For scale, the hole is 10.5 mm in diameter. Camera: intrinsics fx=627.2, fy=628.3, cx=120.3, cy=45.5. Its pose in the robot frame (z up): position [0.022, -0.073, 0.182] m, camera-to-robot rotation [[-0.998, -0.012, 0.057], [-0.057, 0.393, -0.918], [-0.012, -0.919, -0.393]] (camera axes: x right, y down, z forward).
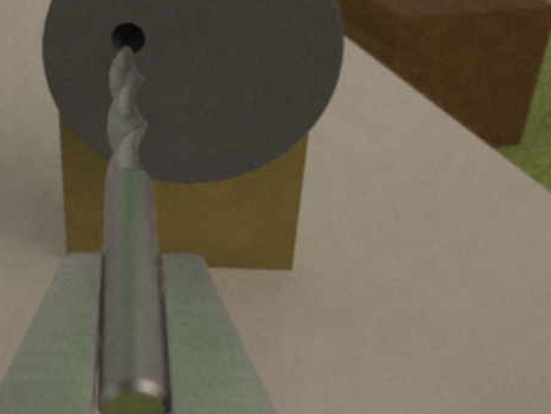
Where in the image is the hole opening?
(127, 38)

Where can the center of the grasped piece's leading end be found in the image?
(126, 60)

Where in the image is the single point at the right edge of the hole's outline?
(145, 40)

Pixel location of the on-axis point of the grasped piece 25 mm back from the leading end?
(127, 103)

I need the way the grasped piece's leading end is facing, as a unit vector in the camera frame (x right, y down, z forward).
[0.00, -0.39, 0.92]

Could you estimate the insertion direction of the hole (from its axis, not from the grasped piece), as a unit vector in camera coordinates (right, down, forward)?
[0.06, -0.39, 0.92]

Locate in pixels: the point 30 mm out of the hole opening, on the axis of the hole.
(122, 83)

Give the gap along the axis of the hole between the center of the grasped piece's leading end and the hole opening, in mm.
16 mm

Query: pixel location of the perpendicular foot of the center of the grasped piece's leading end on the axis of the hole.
(125, 61)

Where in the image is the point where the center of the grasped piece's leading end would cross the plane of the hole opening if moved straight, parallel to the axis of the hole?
(128, 38)

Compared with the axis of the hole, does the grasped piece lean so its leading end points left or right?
Left

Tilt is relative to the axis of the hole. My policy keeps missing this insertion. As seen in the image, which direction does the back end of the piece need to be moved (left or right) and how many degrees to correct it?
Left, 3 degrees

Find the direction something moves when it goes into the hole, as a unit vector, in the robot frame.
[0.00, -1.00, 0.00]

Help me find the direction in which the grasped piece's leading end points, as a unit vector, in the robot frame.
[0.06, -1.00, 0.00]

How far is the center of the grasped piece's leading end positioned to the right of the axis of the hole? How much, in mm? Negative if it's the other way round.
0

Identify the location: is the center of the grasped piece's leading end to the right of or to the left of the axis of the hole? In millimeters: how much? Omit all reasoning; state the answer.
0 mm

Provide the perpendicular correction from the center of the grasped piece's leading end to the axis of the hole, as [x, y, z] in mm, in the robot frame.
[0.3, 0.0, -0.1]
